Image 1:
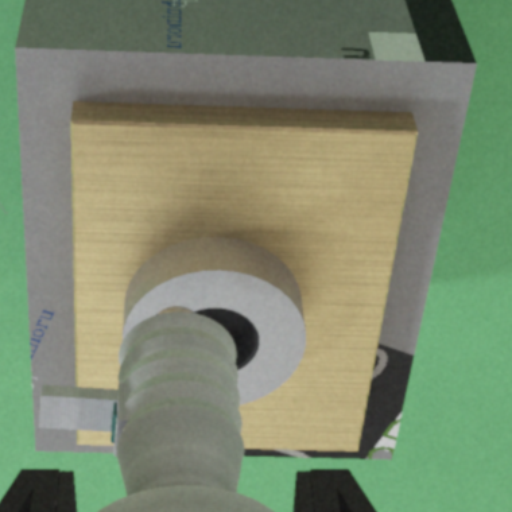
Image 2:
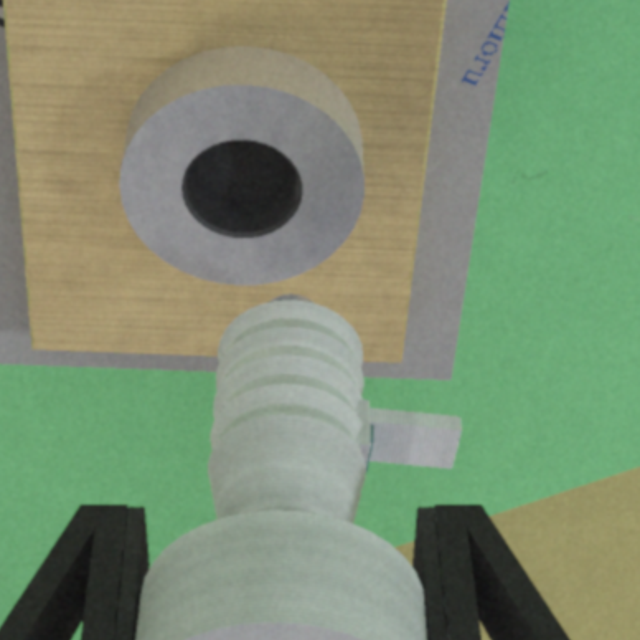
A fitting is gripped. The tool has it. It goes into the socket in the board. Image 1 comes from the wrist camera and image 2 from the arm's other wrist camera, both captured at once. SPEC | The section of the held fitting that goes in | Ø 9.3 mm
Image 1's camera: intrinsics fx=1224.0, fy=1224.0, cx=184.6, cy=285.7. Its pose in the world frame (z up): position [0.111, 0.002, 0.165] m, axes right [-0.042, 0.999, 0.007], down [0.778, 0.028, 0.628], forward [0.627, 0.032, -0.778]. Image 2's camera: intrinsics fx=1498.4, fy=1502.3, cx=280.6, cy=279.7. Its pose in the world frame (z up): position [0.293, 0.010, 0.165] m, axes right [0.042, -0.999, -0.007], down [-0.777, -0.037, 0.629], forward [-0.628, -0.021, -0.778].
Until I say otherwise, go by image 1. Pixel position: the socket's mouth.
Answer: (214, 342)

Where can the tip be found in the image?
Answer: (176, 323)

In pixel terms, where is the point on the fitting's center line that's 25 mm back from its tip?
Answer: (181, 487)

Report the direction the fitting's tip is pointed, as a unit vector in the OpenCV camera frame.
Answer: [-0.03, -0.63, 0.78]

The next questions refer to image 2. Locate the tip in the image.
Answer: (291, 315)

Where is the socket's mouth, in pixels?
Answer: (242, 190)

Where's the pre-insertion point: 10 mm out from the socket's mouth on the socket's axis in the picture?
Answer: (239, 256)

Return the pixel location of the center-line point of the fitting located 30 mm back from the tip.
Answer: (283, 564)

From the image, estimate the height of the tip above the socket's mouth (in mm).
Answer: 7.1 mm

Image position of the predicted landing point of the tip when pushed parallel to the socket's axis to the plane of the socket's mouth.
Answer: (291, 268)

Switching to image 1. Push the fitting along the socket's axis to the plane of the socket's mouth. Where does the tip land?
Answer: (176, 284)

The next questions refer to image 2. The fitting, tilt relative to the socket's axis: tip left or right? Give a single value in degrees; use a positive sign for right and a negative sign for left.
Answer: 1

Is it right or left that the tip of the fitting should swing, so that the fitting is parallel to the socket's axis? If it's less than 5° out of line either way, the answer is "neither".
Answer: neither

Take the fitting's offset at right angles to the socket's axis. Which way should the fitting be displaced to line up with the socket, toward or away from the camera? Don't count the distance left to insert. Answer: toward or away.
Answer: toward

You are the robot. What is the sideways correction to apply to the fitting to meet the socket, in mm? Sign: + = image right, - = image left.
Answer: -4.9 mm

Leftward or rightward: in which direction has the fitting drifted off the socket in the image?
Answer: Rightward

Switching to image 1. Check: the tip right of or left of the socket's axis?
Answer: left
